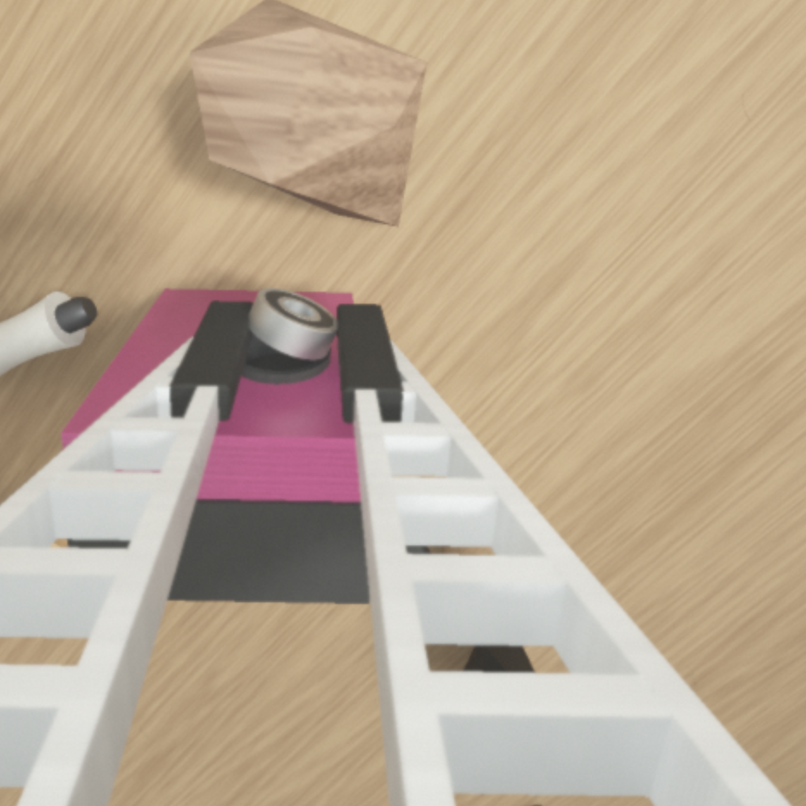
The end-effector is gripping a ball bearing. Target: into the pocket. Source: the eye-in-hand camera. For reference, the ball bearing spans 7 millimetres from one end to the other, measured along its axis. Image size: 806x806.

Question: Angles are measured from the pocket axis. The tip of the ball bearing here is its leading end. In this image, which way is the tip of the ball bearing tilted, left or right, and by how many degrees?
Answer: Left, 22 degrees
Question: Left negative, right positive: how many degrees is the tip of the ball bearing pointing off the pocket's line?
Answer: -22°
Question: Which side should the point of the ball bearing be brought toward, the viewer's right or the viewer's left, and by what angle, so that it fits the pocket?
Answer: The viewer's right, 22°
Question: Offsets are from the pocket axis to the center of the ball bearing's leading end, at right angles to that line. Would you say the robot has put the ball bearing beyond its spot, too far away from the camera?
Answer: No
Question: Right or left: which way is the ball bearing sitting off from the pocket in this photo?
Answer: right
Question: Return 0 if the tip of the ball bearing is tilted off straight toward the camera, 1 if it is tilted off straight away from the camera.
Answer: 0
